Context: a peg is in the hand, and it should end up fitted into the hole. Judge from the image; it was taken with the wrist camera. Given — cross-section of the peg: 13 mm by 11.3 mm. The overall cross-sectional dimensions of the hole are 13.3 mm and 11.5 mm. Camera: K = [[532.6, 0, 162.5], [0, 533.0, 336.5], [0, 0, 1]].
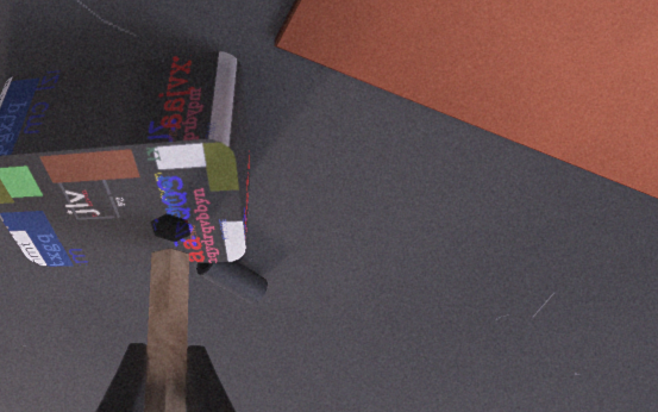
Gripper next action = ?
Swing the peg's back end 6° to the left and 11° nearer to the camera, pivoting on its tip. Roll it 14° anticlockwise, as seen from its back end. Shift the peg 1 mm to the left and 4 mm nearer to the camera. Then slide it straight in.
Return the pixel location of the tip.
(170, 256)
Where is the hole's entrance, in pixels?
(170, 228)
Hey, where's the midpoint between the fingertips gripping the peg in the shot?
(166, 366)
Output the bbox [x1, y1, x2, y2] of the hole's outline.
[150, 214, 190, 241]
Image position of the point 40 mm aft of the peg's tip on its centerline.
(165, 385)
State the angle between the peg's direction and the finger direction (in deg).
50°
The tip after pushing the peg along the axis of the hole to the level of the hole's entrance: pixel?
(173, 236)
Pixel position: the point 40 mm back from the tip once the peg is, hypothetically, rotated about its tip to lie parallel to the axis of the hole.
(152, 375)
